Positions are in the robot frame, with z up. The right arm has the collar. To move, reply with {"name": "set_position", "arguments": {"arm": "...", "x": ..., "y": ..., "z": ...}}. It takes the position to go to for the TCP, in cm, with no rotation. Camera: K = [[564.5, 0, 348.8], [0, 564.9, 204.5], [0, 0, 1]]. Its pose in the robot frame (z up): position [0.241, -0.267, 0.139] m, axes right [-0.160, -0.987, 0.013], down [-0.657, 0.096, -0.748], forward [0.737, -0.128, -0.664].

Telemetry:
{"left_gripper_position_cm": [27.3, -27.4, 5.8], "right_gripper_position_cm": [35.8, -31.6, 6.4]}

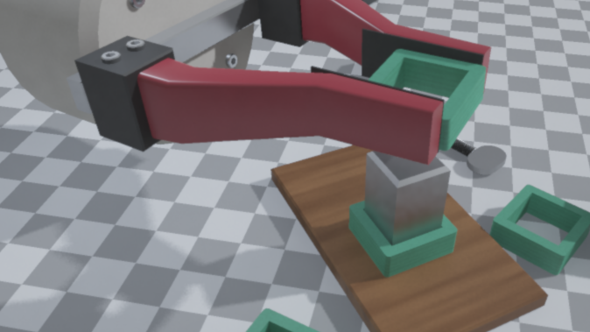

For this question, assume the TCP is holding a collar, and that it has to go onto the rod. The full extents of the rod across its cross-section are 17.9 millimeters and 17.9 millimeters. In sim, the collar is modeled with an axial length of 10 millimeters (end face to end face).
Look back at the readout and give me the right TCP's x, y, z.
[35.8, -31.6, 6.4]
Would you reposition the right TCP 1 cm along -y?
{"name": "set_position", "arguments": {"arm": "right", "x": 35.8, "y": -32.6, "z": 6.4}}
